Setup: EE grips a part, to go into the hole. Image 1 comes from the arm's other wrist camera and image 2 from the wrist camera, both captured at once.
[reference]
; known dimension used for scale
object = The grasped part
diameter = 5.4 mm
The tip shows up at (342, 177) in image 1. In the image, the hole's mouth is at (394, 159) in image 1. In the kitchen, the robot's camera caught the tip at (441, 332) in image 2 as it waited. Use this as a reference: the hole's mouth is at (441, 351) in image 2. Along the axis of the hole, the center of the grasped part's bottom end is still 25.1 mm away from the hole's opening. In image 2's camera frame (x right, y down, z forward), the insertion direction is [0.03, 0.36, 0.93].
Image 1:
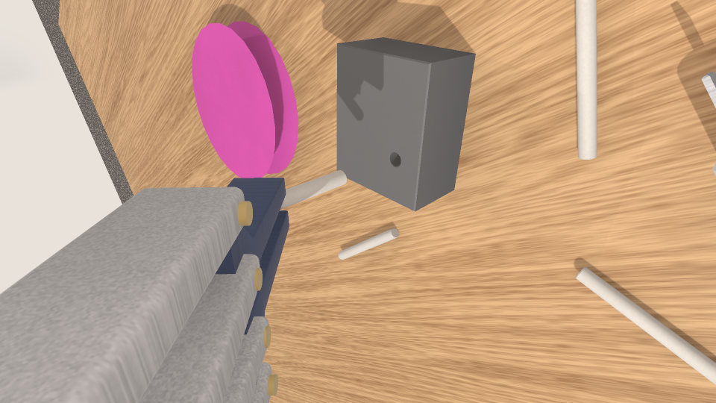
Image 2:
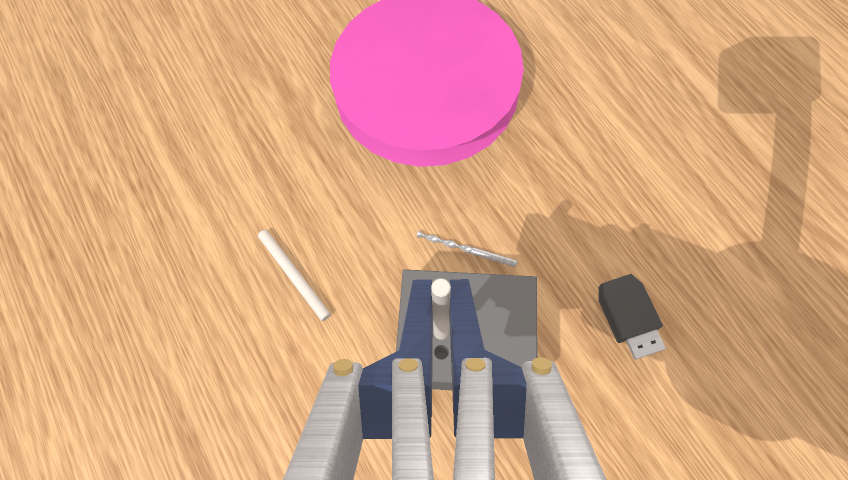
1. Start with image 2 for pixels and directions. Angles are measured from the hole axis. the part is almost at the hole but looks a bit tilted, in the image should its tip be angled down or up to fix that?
its tip should be angled up.
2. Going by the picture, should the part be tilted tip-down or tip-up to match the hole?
tip-up
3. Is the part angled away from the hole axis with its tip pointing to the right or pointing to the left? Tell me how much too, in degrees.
0°
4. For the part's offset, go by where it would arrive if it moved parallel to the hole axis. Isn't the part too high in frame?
Yes
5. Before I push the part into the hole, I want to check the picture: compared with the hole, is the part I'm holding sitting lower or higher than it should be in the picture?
higher
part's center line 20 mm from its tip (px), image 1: (296, 194)
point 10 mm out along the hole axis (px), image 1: (377, 166)
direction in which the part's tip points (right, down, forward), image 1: [0.73, -0.31, 0.61]
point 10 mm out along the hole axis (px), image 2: (441, 347)
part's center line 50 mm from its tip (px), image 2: (441, 291)
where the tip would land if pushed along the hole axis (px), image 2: (441, 345)
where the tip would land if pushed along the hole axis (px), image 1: (389, 158)
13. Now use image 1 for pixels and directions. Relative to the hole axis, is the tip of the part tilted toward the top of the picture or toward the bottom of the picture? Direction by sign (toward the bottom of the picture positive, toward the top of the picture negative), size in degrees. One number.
1
